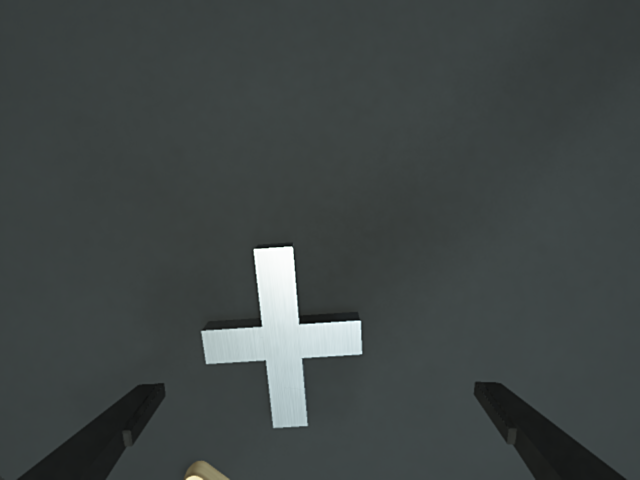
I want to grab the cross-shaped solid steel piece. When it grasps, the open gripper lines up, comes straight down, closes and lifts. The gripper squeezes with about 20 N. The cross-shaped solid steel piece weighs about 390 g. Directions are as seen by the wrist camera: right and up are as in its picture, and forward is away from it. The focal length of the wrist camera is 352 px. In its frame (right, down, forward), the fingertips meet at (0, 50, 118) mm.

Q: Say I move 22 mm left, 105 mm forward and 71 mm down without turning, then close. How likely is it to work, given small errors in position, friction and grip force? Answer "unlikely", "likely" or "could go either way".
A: unlikely

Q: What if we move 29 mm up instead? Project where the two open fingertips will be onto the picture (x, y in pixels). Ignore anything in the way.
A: (164, 301) and (472, 299)
